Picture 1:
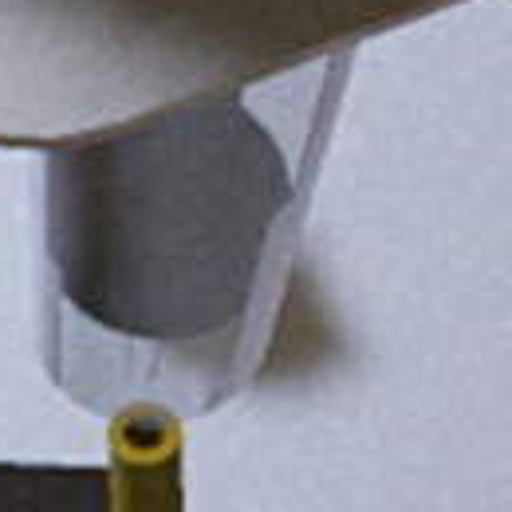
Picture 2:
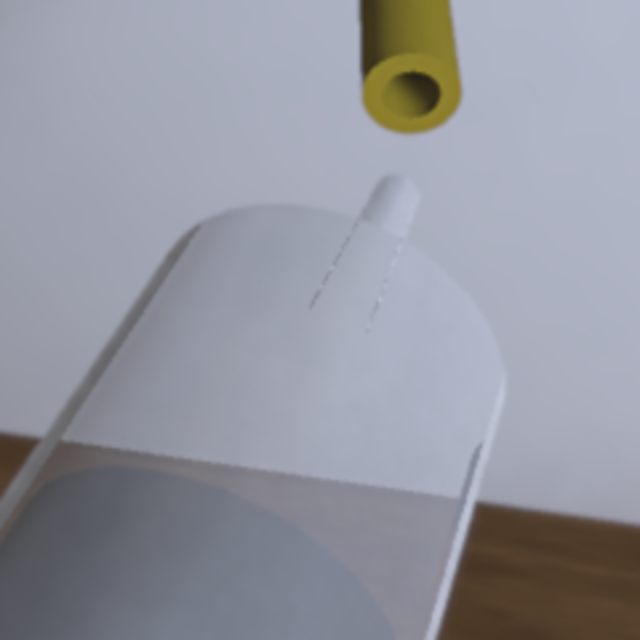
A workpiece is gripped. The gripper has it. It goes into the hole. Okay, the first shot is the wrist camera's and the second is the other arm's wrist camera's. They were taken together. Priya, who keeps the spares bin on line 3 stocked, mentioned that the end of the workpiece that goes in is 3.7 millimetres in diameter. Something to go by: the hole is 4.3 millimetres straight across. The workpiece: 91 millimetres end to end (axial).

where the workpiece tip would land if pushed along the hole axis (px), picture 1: [145, 445]
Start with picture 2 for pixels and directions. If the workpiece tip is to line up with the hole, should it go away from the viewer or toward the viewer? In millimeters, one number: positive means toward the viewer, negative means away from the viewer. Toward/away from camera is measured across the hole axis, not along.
-0.7
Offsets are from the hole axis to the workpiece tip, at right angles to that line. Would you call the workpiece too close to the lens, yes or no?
Yes
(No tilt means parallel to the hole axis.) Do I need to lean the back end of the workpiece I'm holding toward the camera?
No.
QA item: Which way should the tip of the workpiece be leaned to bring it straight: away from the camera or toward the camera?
The tip should be leaned 5° toward the camera.
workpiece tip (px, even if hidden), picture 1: [141, 372]
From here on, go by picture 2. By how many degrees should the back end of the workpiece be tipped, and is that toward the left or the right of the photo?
18°, toward the right.
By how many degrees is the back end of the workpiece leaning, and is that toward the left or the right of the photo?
18°, toward the left.
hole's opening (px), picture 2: [411, 95]
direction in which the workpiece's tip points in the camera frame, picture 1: [-0.07, 0.39, 0.92]
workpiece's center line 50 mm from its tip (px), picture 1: [175, 115]
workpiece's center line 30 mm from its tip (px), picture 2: [222, 566]
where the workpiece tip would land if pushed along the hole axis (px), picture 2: [391, 88]
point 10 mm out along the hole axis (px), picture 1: [141, 369]
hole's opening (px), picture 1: [144, 432]
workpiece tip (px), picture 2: [398, 192]
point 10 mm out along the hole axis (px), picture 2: [418, 184]
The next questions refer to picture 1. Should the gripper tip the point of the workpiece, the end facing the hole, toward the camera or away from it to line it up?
Toward the camera
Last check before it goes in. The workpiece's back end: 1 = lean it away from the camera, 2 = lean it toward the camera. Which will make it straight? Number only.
1
